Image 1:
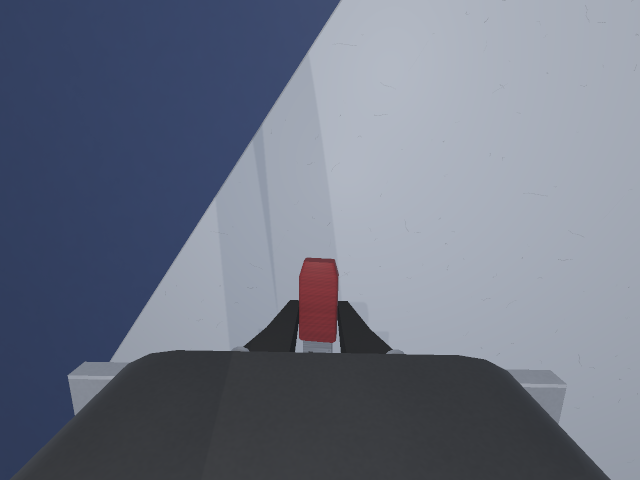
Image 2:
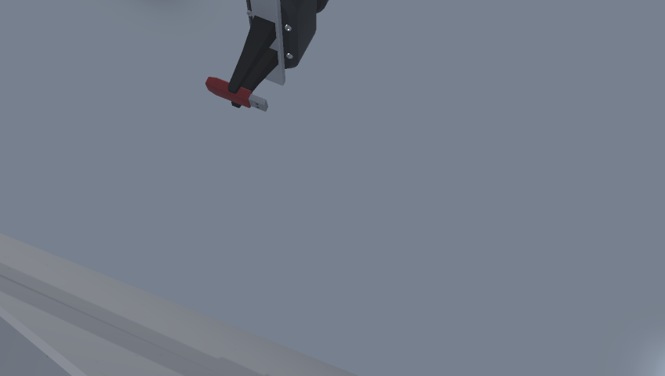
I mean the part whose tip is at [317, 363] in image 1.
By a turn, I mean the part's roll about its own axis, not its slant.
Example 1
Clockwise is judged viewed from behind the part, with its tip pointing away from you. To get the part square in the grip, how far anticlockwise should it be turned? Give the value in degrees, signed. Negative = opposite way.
7
